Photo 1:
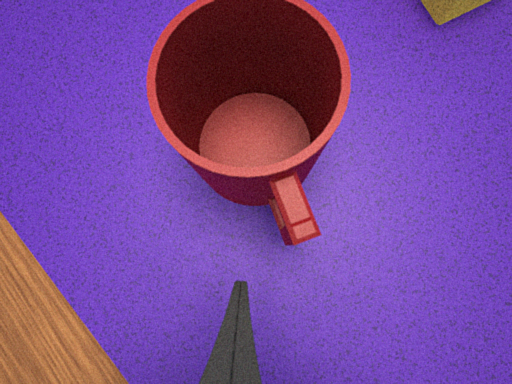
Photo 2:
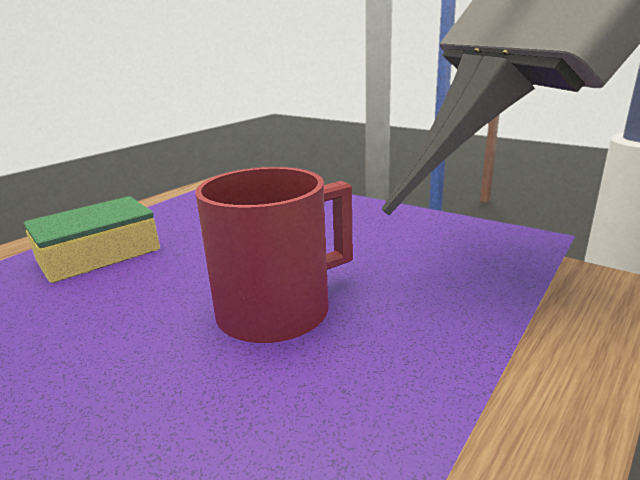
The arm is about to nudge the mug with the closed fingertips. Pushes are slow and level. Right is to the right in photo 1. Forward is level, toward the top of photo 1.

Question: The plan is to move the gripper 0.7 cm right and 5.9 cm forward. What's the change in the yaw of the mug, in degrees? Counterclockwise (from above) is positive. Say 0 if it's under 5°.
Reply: 0

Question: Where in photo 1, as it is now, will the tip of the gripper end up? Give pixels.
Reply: [256, 154]

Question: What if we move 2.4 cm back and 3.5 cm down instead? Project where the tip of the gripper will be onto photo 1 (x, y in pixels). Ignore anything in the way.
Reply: [245, 323]

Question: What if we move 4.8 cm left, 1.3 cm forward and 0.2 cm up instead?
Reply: [132, 255]

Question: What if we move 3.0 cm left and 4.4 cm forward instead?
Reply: [176, 185]

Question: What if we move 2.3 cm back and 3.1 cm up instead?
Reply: [234, 367]
